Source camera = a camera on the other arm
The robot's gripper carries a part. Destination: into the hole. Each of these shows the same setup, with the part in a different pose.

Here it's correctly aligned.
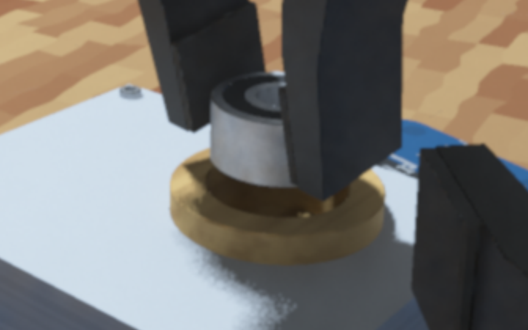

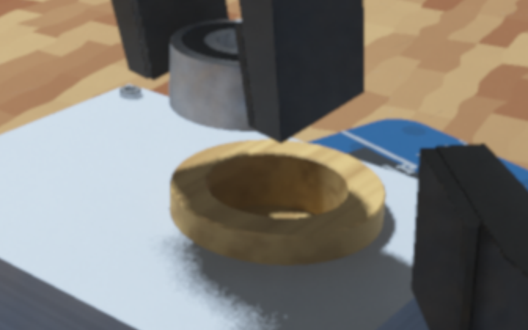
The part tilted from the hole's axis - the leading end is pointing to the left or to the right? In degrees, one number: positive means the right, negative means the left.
-1

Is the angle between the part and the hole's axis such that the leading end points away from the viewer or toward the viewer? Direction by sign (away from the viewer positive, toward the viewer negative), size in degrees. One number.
0
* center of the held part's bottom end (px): (240, 103)
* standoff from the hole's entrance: 17.1 mm

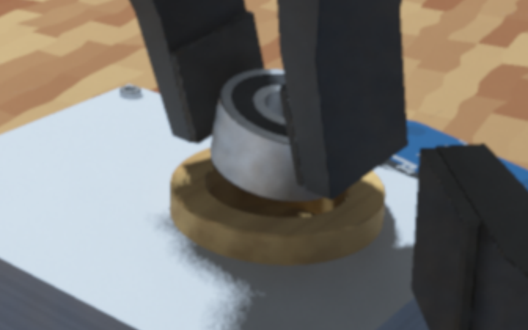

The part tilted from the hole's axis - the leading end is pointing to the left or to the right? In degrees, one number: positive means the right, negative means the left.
-8

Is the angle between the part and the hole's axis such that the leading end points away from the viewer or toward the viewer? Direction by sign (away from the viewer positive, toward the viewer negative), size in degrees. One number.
+8
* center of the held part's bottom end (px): (278, 158)
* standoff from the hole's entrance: 5.3 mm
